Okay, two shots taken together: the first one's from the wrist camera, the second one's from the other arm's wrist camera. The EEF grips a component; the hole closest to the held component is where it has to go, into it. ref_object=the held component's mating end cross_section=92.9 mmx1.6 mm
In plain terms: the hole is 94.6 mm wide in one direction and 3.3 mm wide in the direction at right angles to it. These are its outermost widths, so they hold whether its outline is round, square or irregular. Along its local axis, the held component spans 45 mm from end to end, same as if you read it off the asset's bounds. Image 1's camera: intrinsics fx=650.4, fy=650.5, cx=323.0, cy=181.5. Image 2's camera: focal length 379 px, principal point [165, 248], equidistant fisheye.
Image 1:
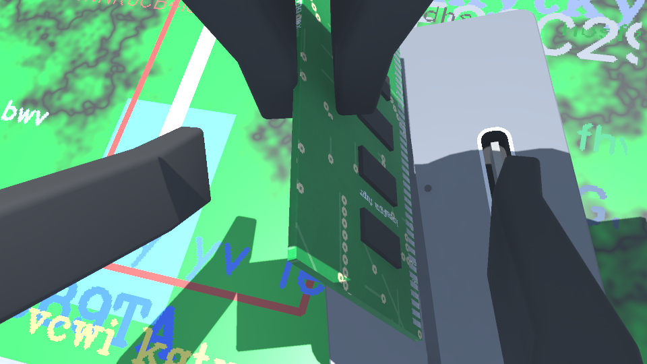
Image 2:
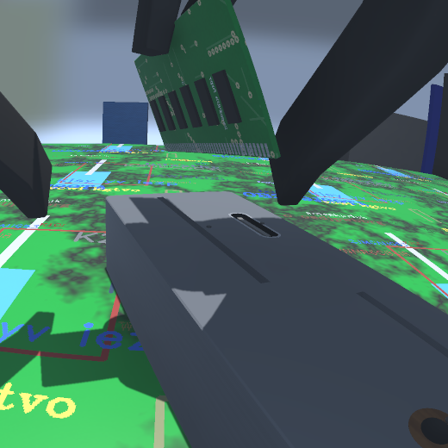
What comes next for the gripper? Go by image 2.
Tilt the component's top 22° right, pivoting on its leading end. Shift the component 0.8 mm left and 1.5 mm away from the camera. Then slide it straight in.
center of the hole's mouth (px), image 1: [411, 190]
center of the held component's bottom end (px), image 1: [404, 149]
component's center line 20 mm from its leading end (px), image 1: [363, 104]
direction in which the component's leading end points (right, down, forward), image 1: [0.53, 0.45, 0.72]
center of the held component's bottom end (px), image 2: [206, 152]
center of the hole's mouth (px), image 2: [198, 227]
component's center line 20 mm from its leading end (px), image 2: [188, 99]
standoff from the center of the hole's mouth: 28.9 mm
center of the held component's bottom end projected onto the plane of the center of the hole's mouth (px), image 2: [200, 229]
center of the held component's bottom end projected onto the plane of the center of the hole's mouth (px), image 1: [413, 196]
